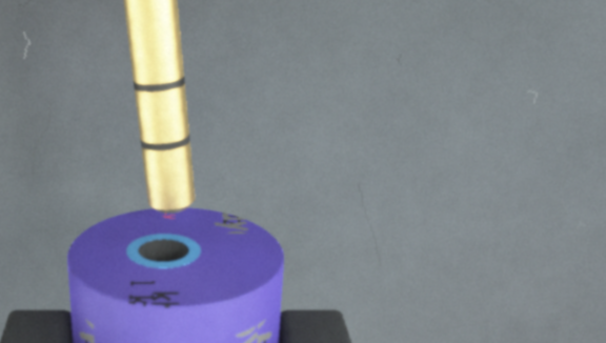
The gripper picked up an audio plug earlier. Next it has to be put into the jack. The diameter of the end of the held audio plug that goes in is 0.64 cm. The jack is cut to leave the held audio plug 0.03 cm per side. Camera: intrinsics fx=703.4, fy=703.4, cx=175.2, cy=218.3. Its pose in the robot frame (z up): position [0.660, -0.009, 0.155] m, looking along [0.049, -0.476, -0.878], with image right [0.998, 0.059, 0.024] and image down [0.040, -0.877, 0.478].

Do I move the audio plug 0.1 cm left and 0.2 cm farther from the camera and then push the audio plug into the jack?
No. That move goes the wrong way. Tilt the audio plug's back end 5° right, pivoting on its leading end. Move the audio plug 0.1 cm left and 0.2 cm closer to the camera. Then guide it straight in.

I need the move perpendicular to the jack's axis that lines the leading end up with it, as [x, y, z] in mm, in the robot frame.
[-1.2, 0.1, 2.4]

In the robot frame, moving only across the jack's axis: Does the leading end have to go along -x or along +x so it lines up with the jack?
-x

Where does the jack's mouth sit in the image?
(163, 250)

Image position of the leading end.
(172, 206)

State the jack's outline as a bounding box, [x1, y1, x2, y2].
[138, 239, 189, 262]

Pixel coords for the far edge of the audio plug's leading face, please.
(172, 200)

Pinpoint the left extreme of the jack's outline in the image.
(137, 250)

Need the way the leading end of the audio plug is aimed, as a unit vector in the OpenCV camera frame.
[0.09, 0.91, 0.41]

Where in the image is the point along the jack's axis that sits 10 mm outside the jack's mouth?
(163, 181)

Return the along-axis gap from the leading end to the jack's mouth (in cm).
0.5

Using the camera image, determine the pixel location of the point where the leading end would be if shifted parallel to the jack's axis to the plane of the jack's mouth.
(172, 242)

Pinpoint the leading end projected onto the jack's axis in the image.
(163, 213)
